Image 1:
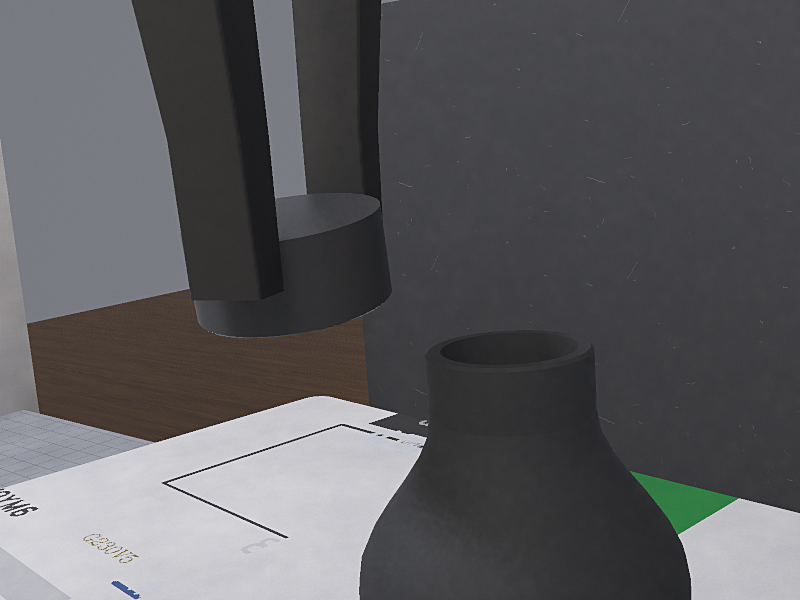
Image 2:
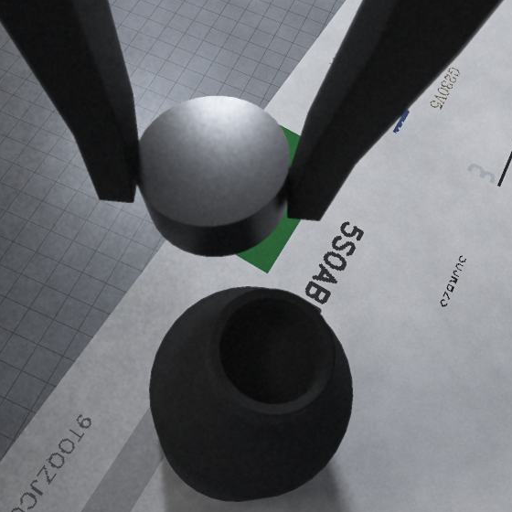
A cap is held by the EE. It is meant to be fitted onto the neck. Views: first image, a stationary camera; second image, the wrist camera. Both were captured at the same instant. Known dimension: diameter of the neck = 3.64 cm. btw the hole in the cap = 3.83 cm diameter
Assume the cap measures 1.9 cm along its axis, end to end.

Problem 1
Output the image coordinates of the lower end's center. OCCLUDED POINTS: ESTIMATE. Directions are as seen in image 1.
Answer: [295, 302]
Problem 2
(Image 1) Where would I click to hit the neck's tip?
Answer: [508, 347]
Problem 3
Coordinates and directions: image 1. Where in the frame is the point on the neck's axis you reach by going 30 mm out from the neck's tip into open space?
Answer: [501, 209]
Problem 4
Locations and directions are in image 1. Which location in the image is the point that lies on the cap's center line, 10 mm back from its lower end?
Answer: [287, 257]
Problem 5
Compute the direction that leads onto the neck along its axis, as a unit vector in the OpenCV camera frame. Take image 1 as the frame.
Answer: [0.07, 0.98, 0.17]
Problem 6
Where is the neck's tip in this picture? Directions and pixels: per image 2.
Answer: [272, 348]
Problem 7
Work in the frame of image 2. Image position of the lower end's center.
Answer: [218, 193]
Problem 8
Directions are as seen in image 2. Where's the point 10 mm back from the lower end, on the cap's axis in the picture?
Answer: [214, 174]
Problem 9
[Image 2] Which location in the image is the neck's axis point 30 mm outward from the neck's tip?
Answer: [290, 316]
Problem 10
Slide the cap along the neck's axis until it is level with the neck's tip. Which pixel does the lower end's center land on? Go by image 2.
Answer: [215, 215]
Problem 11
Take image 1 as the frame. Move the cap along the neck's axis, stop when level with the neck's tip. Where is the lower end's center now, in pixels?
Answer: [301, 366]
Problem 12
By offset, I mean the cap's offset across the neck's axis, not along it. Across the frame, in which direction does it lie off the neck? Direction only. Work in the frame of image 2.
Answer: left
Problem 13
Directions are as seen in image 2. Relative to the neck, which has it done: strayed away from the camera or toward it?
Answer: away
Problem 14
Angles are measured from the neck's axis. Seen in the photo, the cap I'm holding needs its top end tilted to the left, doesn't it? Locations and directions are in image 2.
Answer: No
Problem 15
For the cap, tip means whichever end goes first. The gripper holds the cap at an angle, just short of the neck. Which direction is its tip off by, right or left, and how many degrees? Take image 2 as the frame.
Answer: Right, 8 degrees
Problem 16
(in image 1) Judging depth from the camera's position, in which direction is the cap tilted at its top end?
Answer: Toward the camera's position
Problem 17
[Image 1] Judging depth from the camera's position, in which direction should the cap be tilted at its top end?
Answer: Away from the camera's position
